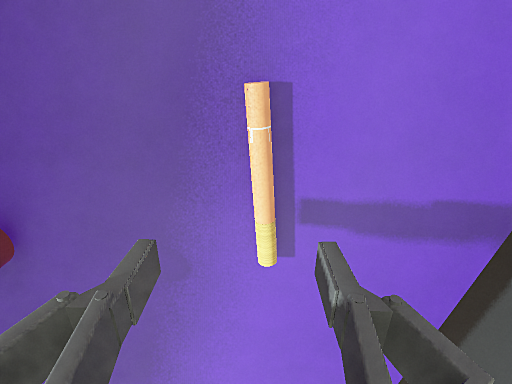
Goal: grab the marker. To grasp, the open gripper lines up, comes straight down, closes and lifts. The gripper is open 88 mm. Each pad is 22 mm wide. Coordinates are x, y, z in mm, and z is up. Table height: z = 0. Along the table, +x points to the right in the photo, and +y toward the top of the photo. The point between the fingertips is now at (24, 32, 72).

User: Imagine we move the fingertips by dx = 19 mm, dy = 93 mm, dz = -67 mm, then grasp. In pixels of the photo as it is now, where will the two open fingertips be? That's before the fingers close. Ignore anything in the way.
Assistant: (200, 72) and (338, 74)

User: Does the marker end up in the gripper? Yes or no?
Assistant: Yes
